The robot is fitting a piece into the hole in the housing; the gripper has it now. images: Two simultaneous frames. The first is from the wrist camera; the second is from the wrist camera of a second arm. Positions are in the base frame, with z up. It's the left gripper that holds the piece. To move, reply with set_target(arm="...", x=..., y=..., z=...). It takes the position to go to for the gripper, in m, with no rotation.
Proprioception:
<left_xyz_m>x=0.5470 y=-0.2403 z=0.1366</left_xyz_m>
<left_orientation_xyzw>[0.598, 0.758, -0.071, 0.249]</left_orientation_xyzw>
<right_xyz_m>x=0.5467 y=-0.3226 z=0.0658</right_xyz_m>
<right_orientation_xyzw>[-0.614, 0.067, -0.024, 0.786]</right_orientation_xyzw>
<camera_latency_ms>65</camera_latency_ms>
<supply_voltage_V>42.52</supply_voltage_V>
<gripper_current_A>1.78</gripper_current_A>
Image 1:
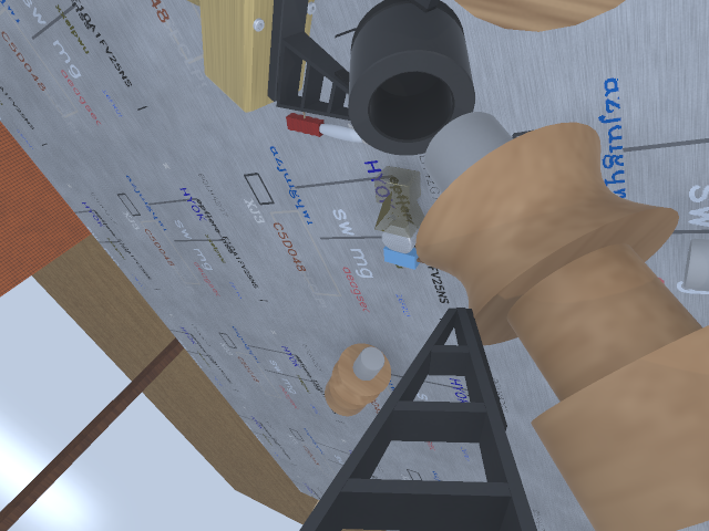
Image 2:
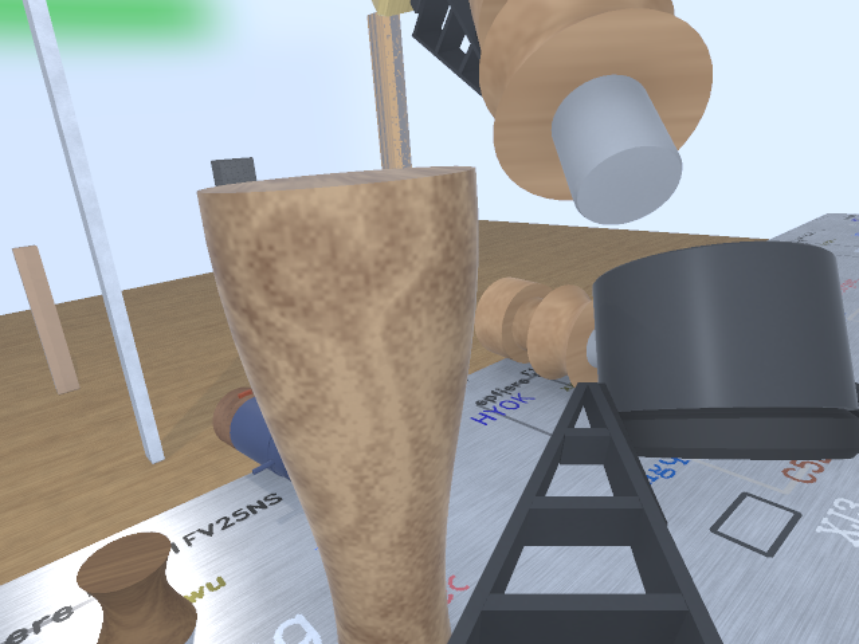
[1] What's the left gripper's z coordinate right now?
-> 0.1366
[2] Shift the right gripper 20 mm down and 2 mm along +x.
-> set_target(arm="right", x=0.5487, y=-0.3226, z=0.0458)
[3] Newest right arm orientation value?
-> [-0.614, 0.067, -0.024, 0.786]
